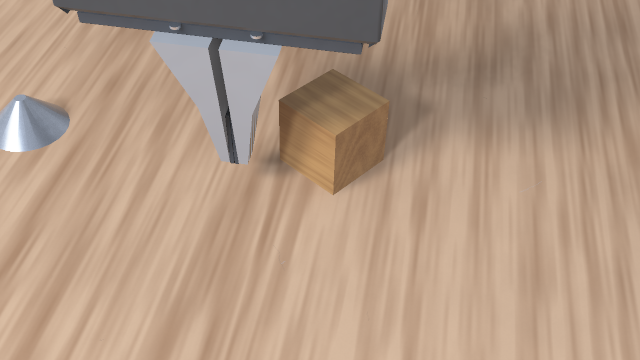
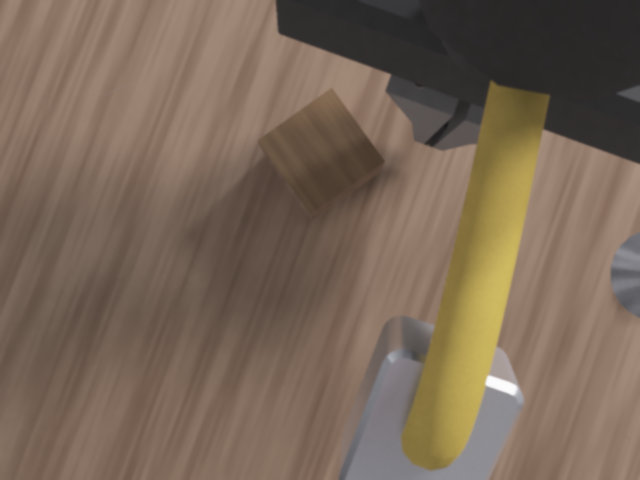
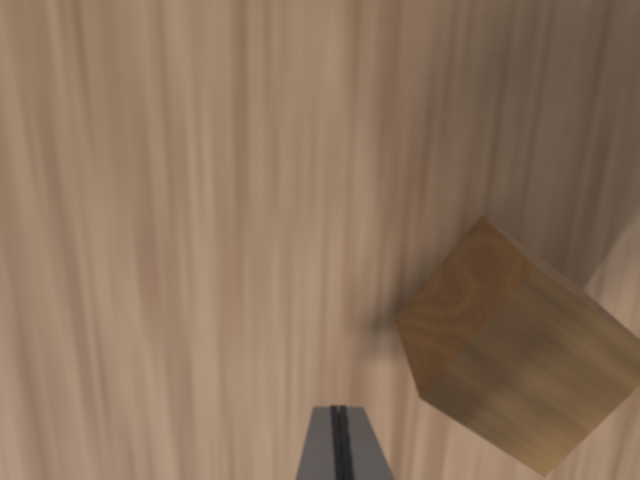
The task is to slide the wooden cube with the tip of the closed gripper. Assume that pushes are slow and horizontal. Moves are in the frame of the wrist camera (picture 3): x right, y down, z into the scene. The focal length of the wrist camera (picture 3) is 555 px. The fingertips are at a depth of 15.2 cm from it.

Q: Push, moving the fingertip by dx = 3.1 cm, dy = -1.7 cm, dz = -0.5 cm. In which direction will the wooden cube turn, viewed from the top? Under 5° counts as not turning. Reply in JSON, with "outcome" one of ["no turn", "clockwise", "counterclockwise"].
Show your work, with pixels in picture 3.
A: The push goes from [337, 418] to [454, 359].
In picture 3, it goes mostly right.
The center of mass is at [511, 337]. Projected to the push's height, it's at [508, 333].
The push's line passes through the center of mass.
Pushing right, through the center of mass, slides it with almost no turn.
Answer: {"outcome": "no turn"}

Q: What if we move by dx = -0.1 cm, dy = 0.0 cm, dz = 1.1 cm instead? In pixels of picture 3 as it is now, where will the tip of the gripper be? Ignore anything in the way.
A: [334, 406]
